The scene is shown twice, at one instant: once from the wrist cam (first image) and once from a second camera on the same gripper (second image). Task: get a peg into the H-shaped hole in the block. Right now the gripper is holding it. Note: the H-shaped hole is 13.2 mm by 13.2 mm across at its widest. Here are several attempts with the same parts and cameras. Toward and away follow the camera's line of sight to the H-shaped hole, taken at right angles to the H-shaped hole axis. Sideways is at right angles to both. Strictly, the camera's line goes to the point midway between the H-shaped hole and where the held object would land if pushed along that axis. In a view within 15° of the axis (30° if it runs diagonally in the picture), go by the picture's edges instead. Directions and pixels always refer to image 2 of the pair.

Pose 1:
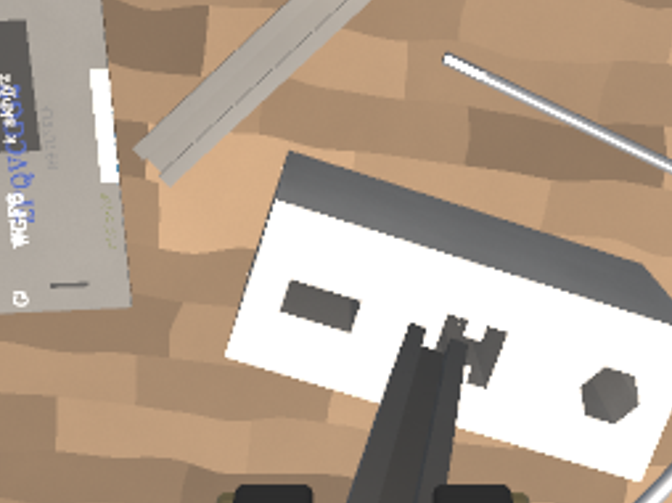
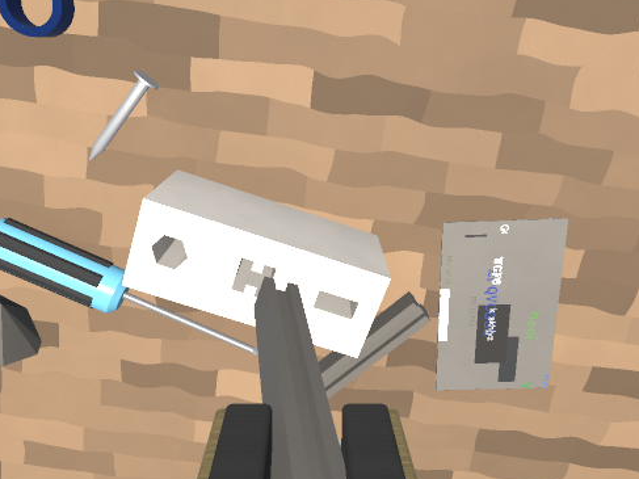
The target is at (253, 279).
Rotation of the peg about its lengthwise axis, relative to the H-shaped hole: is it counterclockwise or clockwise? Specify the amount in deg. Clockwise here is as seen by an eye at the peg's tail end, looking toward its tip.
1° clockwise
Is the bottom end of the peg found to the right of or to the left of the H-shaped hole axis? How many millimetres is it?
8.9 mm right
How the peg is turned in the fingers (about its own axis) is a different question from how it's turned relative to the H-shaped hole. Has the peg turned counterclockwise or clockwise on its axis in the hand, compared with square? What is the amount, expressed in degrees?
19° clockwise
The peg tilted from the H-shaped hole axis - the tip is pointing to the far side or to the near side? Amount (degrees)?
1° to the near side
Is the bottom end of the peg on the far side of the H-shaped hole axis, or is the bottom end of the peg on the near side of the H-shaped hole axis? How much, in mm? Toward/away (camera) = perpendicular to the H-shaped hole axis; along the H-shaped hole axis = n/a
0.0 mm

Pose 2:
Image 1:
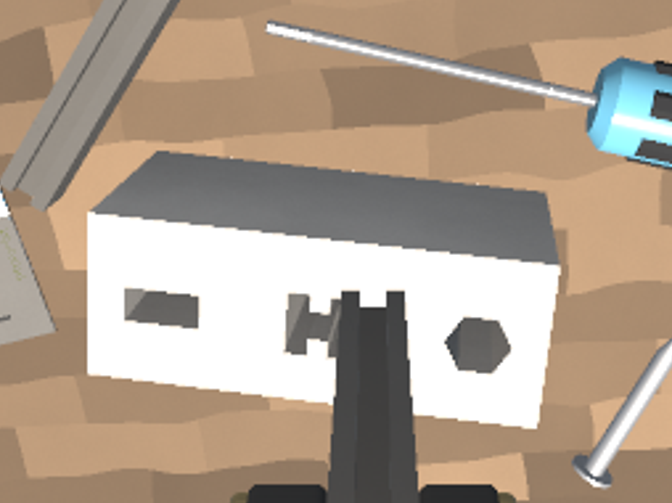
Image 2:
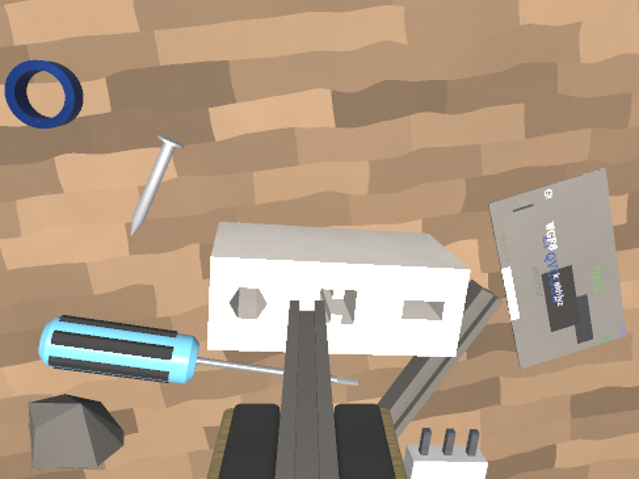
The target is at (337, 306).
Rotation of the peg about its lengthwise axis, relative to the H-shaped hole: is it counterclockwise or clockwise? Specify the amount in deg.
5° counterclockwise
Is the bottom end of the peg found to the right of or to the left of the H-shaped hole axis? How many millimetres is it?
11.3 mm left
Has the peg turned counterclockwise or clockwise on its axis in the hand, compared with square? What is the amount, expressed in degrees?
0°
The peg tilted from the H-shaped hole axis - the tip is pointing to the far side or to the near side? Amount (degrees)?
2° to the far side

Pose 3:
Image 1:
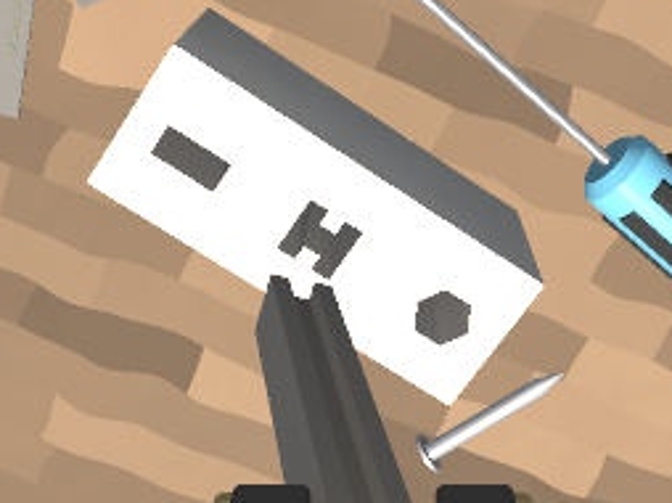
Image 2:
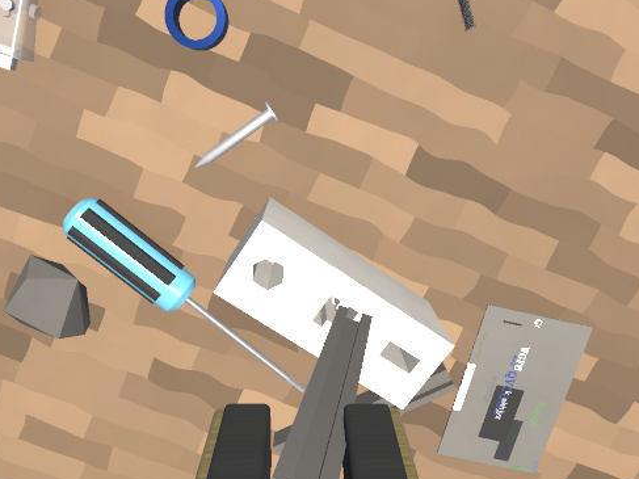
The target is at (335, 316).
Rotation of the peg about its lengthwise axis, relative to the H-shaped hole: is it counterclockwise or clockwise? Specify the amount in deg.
18° counterclockwise
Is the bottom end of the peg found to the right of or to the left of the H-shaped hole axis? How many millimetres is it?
5.0 mm right
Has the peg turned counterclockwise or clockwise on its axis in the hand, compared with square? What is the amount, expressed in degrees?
16° clockwise
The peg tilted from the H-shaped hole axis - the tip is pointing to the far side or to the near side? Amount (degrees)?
4° to the far side
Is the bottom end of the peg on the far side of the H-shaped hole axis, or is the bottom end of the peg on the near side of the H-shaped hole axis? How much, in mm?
4.9 mm to the near side

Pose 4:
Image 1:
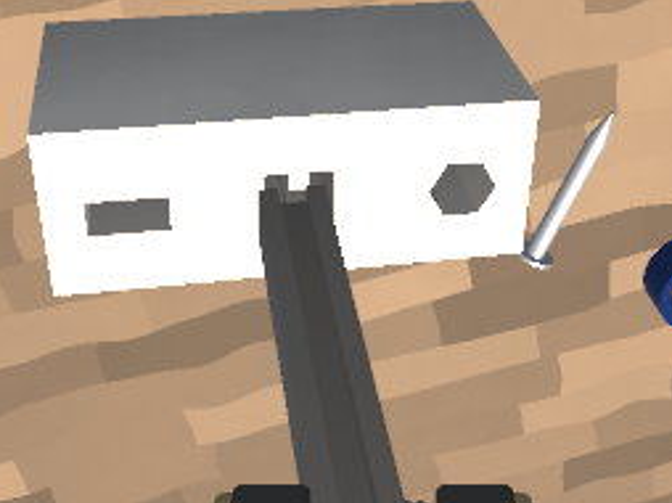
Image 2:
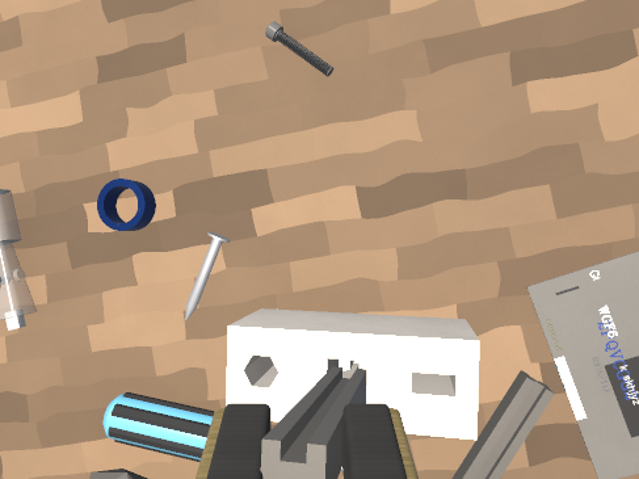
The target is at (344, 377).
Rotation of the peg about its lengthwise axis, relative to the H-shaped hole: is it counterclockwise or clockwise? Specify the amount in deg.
0°
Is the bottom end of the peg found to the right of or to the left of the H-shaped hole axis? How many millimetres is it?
2.5 mm right
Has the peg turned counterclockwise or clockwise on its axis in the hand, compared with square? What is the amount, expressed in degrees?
2° clockwise
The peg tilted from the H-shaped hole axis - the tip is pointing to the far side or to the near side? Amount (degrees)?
5° to the far side
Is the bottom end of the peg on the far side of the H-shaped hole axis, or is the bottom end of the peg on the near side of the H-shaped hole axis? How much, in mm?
0.4 mm to the far side

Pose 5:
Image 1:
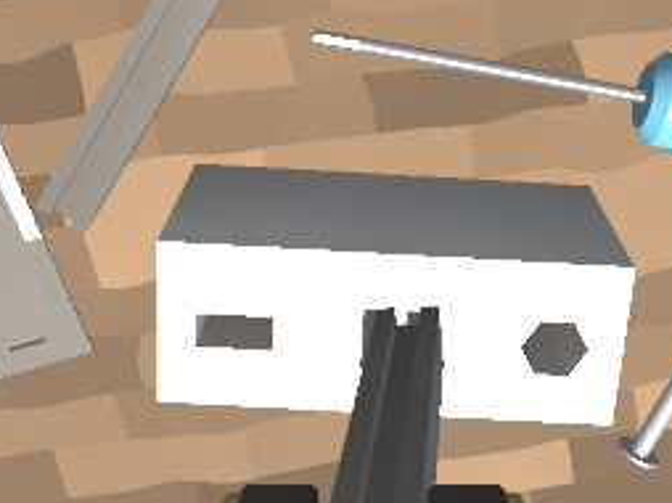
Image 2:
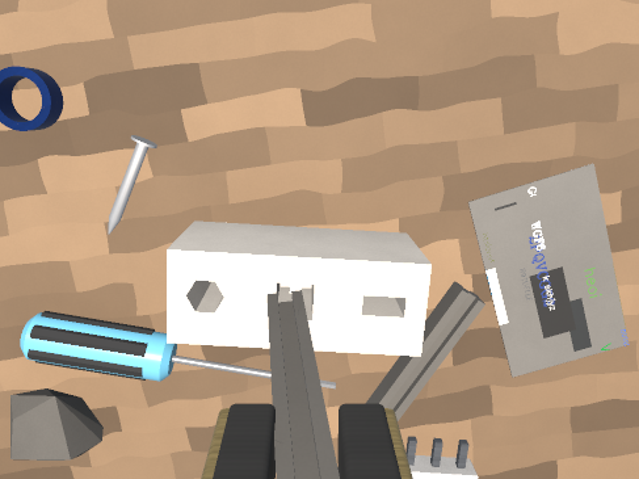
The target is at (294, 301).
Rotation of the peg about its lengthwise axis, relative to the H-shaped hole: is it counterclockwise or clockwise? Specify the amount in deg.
9° counterclockwise
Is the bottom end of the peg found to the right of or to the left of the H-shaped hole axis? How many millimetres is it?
2.8 mm left
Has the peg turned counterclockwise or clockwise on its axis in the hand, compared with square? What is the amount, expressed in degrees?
5° counterclockwise
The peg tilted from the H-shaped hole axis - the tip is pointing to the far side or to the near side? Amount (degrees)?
4° to the near side
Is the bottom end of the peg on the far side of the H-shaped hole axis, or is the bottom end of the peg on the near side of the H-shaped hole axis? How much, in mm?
2.0 mm to the far side

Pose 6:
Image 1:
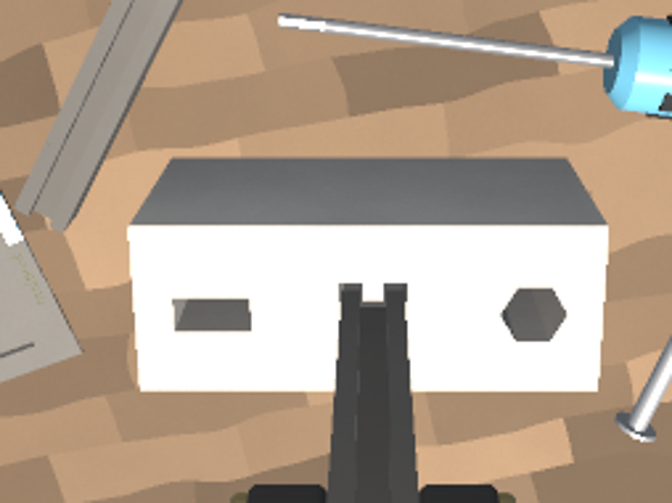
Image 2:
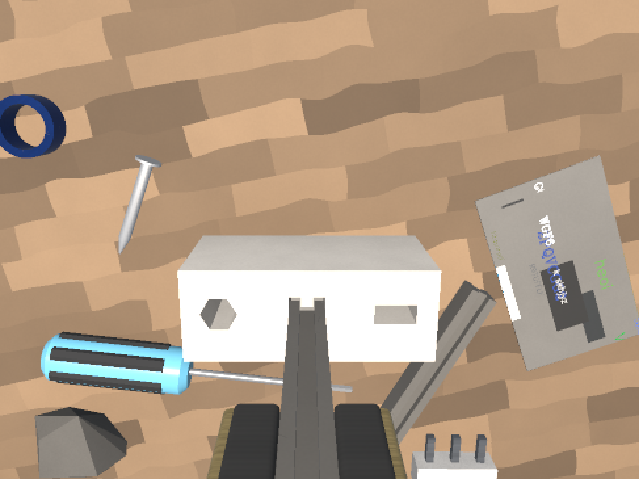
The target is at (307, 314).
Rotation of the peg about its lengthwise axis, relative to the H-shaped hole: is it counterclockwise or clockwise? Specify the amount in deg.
0°
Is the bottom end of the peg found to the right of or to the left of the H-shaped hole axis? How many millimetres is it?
0.0 mm
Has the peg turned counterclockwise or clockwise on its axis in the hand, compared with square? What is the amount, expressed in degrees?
0°
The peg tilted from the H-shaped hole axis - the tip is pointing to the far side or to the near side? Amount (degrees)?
0°
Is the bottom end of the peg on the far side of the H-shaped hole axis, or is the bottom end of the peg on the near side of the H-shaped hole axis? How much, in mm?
0.0 mm
